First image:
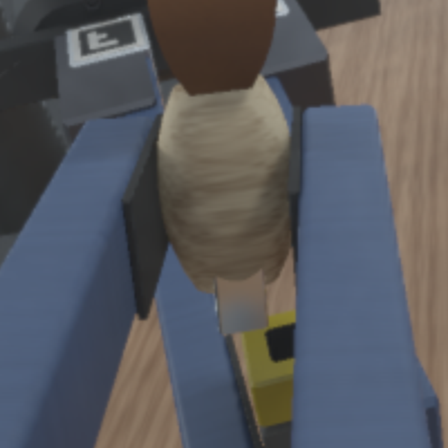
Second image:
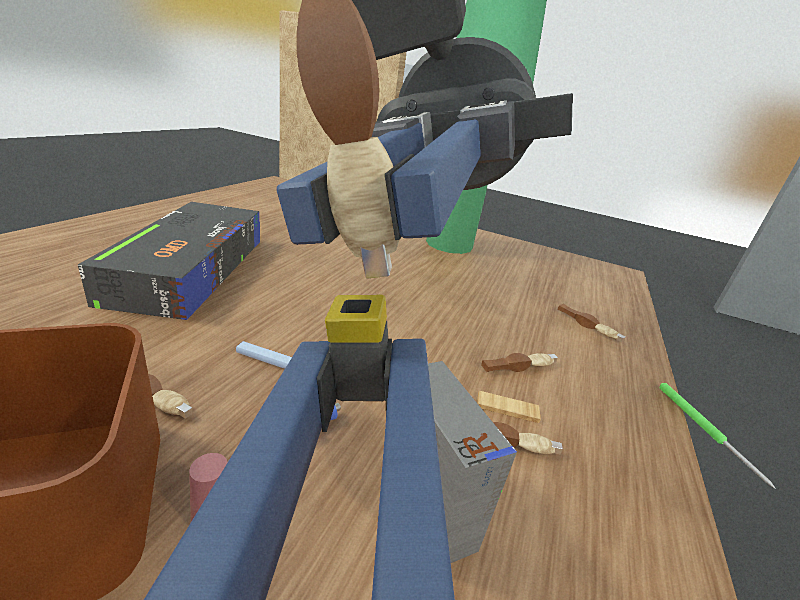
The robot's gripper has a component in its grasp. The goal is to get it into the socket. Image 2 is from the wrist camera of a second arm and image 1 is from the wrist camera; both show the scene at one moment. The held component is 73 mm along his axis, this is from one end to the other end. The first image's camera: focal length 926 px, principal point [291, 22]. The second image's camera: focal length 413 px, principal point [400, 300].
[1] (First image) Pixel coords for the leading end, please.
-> [241, 317]
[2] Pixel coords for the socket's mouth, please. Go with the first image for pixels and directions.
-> [294, 339]
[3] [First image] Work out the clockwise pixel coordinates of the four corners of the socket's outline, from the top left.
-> [264, 330], [315, 317], [325, 349], [271, 363]
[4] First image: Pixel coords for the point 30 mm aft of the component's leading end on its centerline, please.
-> [217, 68]
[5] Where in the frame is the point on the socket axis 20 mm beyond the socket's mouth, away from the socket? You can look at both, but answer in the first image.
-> [264, 192]
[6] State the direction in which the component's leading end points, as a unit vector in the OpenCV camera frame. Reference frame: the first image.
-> [0.07, 0.95, 0.30]
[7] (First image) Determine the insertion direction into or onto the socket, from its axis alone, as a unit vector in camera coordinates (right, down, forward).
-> [0.17, 0.93, 0.32]
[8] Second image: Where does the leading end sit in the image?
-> [379, 272]
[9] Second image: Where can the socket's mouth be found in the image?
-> [356, 306]
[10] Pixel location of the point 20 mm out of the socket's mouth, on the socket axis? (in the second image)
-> [346, 221]
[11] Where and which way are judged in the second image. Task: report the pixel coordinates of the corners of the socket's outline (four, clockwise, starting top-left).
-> [345, 299], [371, 299], [367, 312], [339, 312]
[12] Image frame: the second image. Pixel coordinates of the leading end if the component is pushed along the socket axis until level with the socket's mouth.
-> [381, 299]
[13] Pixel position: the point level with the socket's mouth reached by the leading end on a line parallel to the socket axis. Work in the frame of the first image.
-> [252, 367]
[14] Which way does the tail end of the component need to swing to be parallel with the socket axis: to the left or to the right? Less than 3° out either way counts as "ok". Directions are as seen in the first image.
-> left
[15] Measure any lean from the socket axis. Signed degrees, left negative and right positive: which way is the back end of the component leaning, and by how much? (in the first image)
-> +5.8°
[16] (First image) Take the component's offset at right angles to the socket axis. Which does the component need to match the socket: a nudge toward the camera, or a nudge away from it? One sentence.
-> It needs a nudge away from the camera.
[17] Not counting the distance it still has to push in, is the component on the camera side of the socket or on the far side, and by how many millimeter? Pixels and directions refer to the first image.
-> On the camera side, 3 mm.
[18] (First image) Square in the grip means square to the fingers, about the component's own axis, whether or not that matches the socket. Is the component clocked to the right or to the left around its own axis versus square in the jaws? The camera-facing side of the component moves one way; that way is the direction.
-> right
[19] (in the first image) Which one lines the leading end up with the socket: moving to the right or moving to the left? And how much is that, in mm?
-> right, 5 mm
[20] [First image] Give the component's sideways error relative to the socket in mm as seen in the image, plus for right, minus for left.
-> -5 mm
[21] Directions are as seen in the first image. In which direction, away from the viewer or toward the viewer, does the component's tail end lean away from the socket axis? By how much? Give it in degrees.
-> away, 0.4°
